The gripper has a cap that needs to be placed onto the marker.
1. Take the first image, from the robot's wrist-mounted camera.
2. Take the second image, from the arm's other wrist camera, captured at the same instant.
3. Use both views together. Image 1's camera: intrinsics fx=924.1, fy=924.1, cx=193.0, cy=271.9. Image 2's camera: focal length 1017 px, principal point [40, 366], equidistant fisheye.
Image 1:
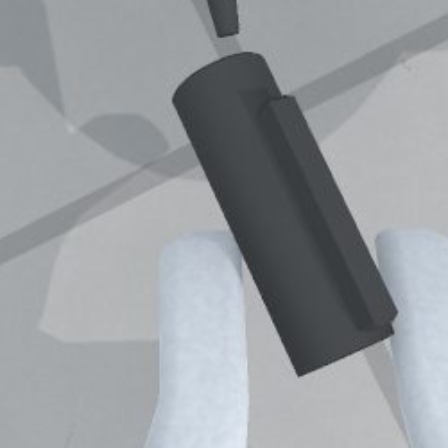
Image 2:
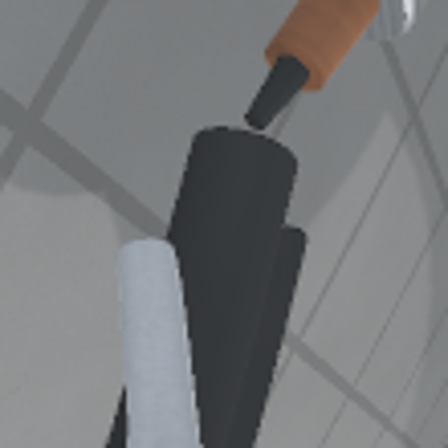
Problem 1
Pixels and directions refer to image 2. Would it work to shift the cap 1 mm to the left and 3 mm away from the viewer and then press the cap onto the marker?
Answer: No. Swing the cap's back end 19.7 deg to the left and 3.2 deg toward the viewer, pivoting on its leading end. Then make that move, and push it straight on.
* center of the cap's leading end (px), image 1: [217, 78]
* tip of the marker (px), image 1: [228, 34]
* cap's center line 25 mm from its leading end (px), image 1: [325, 309]
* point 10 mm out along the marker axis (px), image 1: [247, 133]
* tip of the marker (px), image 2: [254, 123]
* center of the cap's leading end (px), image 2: [246, 149]
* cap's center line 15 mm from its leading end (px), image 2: [205, 304]
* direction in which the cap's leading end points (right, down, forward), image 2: [0.28, -0.95, 0.11]
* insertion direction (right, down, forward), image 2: [0.59, -0.79, 0.16]
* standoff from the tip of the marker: 4 mm
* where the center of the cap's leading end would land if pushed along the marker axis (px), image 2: [269, 116]
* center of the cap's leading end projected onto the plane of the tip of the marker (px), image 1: [208, 35]
